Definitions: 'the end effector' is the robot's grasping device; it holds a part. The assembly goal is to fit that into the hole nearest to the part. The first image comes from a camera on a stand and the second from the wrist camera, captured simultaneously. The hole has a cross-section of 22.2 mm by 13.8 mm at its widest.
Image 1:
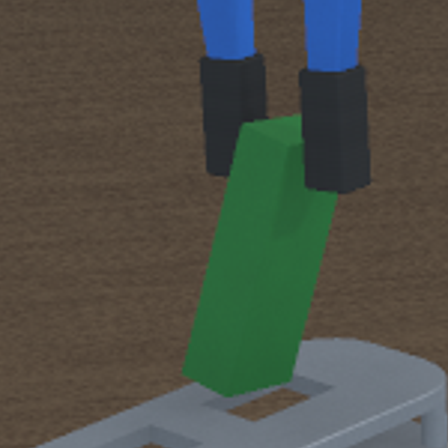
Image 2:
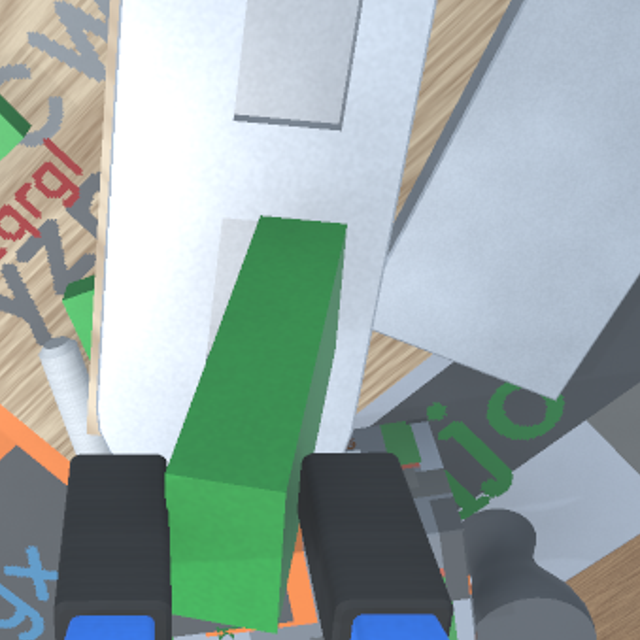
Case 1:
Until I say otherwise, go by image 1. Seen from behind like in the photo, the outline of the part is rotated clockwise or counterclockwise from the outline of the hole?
counterclockwise
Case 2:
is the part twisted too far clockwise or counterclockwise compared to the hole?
counterclockwise
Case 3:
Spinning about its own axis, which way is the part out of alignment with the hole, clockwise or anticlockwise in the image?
It's out anticlockwise.
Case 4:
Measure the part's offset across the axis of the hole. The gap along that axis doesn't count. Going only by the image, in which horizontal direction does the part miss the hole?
Leftward
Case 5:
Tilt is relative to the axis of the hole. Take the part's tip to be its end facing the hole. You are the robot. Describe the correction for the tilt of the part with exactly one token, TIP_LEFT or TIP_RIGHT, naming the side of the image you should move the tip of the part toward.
TIP_RIGHT
